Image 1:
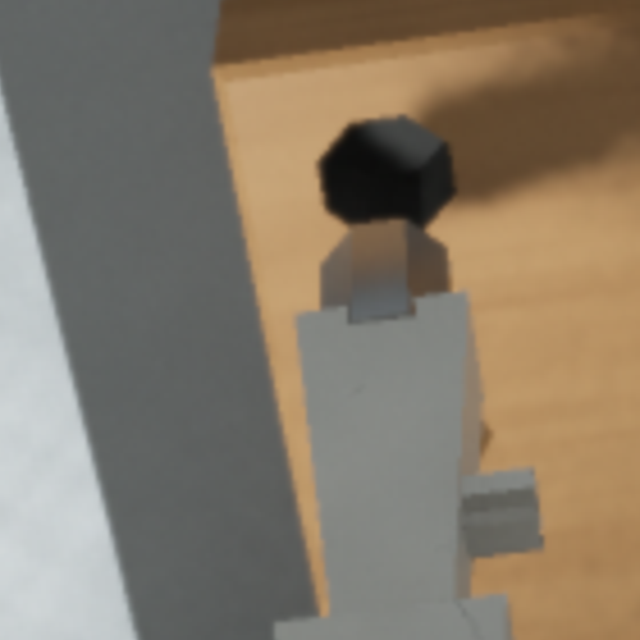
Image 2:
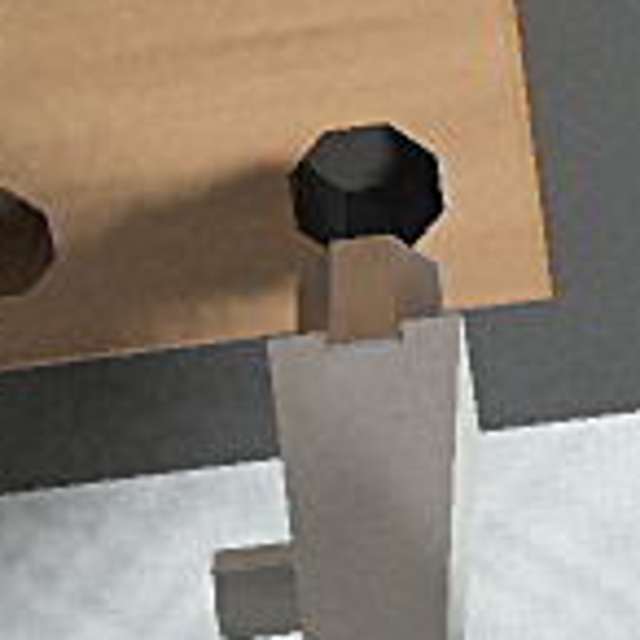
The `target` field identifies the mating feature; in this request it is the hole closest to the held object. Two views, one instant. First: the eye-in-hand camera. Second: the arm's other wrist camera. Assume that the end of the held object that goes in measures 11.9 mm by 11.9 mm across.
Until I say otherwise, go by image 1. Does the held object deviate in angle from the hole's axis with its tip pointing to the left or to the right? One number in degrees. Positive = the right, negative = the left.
0.0
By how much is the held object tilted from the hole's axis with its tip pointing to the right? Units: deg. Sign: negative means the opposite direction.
0.0
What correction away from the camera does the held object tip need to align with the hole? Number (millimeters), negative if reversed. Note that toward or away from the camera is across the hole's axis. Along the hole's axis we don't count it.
-0.2
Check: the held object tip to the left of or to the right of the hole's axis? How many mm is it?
Left, 0.2 mm
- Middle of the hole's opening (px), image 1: (386, 178)
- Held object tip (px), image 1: (387, 274)
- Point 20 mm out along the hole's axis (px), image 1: (389, 274)
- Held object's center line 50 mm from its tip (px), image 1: (397, 603)
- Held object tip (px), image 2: (371, 295)
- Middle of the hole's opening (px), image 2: (366, 193)
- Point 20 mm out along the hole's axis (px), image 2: (369, 301)
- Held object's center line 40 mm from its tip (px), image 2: (379, 573)
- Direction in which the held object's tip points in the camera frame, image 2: [-0.02, -0.46, 0.89]
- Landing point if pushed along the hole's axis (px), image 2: (368, 191)
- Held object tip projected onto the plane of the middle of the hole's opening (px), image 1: (385, 180)
